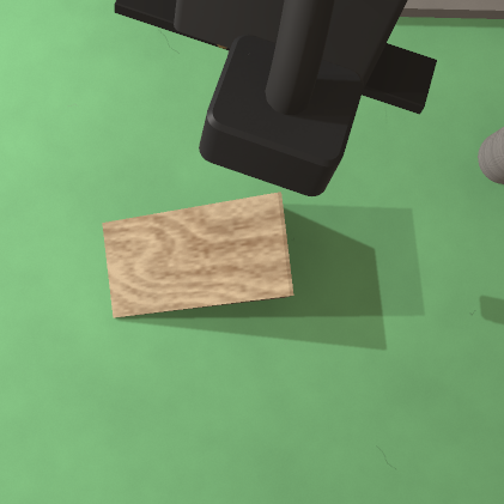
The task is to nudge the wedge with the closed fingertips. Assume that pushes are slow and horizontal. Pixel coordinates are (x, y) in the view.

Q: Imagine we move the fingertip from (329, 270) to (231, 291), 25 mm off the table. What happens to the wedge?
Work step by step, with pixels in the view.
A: In the view, it goes mostly left.
The center of mass is at (219, 255).
The push's line passes below the center of mass.
Pushing left, below the center of mass, turns it clockwise.
Answer: It slides, and turns clockwise by about 30° (seen from above).
